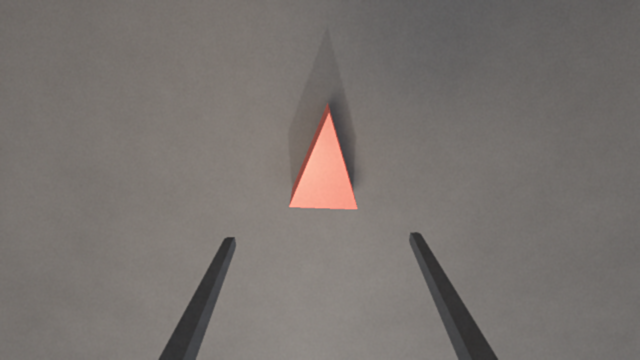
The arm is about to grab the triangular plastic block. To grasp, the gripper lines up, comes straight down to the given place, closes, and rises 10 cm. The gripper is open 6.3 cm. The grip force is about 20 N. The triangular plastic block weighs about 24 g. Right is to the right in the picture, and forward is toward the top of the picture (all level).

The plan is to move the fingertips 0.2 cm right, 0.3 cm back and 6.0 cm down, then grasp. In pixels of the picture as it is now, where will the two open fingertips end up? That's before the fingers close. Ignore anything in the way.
(267, 175) and (382, 172)

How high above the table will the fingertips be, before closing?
2.6 cm

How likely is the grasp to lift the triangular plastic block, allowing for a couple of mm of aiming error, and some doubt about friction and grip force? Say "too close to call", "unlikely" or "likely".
unlikely

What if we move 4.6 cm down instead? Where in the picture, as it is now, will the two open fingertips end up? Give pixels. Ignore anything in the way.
(257, 182) and (384, 179)

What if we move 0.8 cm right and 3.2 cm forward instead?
(249, 159) and (449, 154)

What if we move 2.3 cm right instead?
(298, 240) and (472, 236)

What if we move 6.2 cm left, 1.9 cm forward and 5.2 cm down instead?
(129, 143) and (258, 139)
